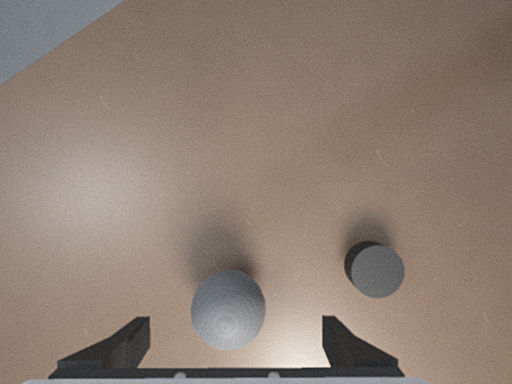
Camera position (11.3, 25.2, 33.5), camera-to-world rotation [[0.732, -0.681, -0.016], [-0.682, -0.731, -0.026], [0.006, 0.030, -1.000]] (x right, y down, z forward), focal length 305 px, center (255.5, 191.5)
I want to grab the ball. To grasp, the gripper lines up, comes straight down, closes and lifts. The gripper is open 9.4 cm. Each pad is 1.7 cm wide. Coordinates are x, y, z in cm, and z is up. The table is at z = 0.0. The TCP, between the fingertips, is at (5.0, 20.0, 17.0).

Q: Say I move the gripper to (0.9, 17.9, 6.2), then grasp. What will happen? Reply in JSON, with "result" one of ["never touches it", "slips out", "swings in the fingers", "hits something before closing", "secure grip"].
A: {"result": "slips out"}

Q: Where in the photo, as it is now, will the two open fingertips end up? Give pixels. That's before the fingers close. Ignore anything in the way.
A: (174, 320) and (277, 319)

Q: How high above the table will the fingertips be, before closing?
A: 6.2 cm
